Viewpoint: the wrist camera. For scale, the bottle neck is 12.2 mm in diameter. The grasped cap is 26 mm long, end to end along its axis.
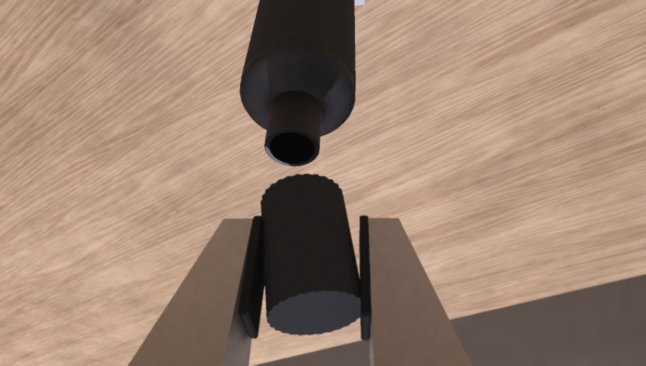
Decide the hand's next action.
Tilt the grasped cap's rear end 9 degrees left, pivoting on its leading end. Move the grasped cap 0.0033 m left and 0.0046 m closer to the camera. Then slide it straight on.
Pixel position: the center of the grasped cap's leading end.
(302, 201)
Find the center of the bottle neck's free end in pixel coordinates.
(292, 148)
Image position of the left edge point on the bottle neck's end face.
(264, 145)
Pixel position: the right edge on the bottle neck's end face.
(319, 151)
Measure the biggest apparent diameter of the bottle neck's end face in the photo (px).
55 px
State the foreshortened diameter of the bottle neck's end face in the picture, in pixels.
38 px
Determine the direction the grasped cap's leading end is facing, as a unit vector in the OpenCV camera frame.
[-0.13, -0.76, 0.64]
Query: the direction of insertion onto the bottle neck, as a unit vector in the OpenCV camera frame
[0.04, -0.77, 0.64]
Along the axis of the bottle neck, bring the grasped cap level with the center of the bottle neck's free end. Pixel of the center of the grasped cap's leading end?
(305, 164)
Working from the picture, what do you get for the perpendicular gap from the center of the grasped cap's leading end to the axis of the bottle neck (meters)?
0.0056 m
